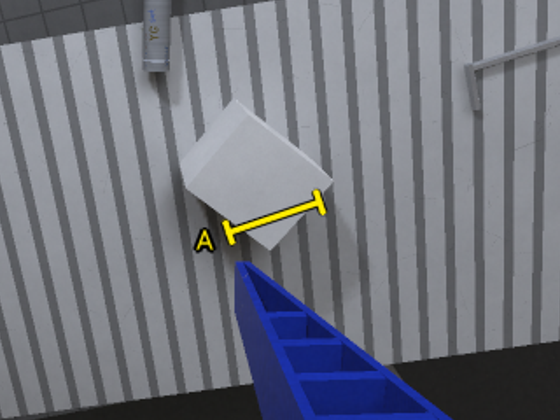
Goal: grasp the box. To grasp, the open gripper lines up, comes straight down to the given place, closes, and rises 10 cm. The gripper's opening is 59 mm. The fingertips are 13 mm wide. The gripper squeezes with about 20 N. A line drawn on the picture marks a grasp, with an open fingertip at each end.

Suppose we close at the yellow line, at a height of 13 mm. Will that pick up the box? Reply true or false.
false
